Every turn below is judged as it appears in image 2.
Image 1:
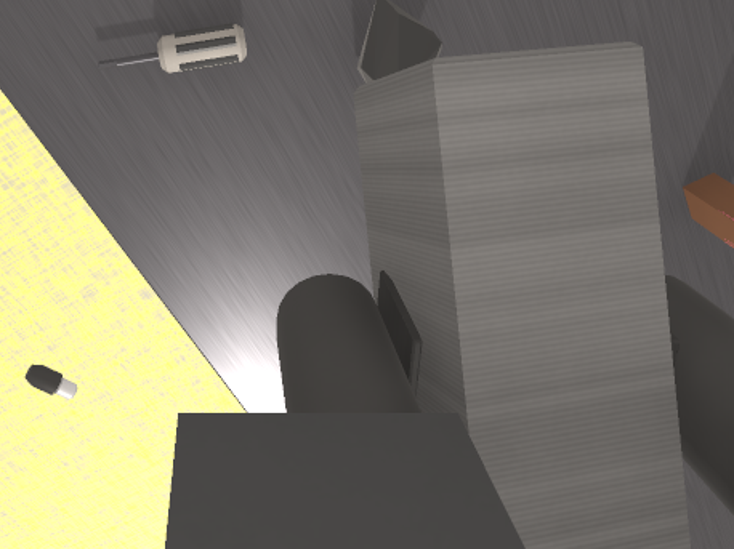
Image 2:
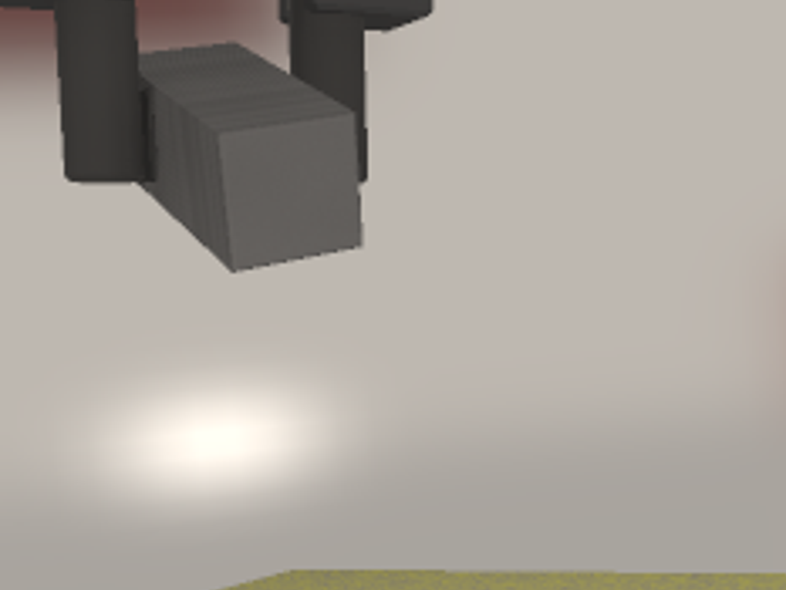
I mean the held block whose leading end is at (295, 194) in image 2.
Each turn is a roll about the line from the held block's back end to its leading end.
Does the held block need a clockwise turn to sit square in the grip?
Yes
